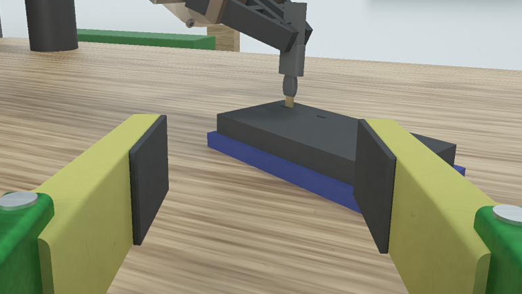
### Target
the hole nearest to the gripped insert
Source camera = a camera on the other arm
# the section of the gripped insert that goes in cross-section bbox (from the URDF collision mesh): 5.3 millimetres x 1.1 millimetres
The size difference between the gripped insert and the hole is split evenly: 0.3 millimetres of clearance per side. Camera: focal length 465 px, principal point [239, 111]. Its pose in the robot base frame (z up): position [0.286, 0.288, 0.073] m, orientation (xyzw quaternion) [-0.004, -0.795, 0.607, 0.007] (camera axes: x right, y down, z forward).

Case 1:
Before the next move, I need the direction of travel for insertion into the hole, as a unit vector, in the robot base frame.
[0.00, 0.00, -1.00]
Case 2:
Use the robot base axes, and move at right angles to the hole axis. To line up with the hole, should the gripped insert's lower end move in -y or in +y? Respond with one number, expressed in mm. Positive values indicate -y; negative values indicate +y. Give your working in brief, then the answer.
Move right ≈ -2.2 mm, along [-0.99, 0.12, 0.00]
Move away from the camera ≈ 3.0 mm, along [-0.12, -0.99, 0.00]
y: -2.2 × 0.12 + 3.0 × -0.99 = -3.2 mm
=> +3.2
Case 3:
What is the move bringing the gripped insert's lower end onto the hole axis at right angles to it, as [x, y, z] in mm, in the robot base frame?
[1.8, -3.2, 0.0]
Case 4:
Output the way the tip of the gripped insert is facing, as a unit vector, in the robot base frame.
[0.04, 0.03, -1.00]
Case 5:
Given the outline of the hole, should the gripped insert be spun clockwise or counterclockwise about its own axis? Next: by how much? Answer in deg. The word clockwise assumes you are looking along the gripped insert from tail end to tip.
Unclear from this view: somewhere between 6° clockwise and 36° counterclockwise. A closer look or another angle would help.
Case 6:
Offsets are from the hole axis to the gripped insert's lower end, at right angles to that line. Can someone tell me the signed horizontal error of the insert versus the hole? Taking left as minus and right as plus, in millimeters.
+2.2 mm
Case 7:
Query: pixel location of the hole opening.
[284, 106]
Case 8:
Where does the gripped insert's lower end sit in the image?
[288, 106]
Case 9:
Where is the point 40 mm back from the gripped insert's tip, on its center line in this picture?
[294, 21]
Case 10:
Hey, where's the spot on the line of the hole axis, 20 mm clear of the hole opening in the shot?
[285, 65]
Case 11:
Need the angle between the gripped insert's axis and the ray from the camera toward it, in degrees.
78°
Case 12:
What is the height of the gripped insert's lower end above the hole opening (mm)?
1.0 mm
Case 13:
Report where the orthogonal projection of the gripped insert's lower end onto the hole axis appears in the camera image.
[284, 104]
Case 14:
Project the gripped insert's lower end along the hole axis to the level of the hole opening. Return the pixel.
[288, 108]
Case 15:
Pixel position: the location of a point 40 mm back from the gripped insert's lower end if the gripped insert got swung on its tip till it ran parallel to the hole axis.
[291, 21]
